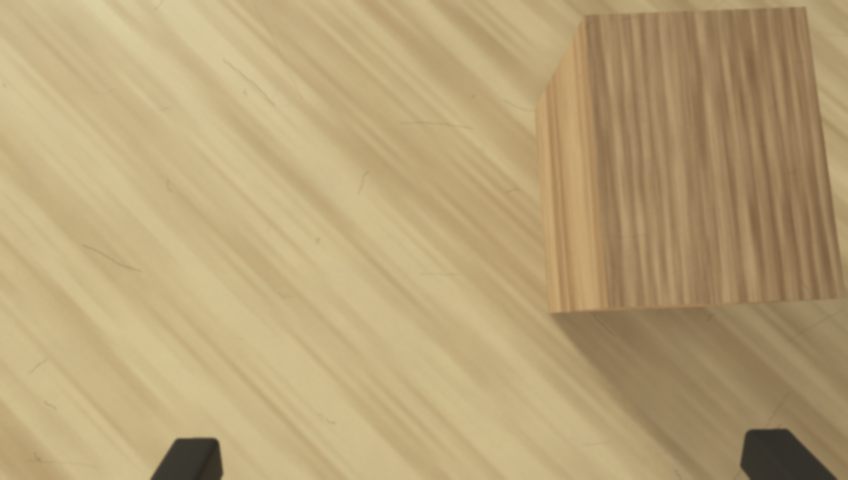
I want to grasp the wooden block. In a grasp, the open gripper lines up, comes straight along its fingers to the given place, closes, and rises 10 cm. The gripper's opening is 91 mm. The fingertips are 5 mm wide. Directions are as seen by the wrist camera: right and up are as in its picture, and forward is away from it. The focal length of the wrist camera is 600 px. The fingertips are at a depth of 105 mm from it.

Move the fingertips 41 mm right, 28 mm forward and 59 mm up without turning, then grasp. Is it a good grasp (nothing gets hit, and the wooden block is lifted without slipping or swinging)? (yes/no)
yes
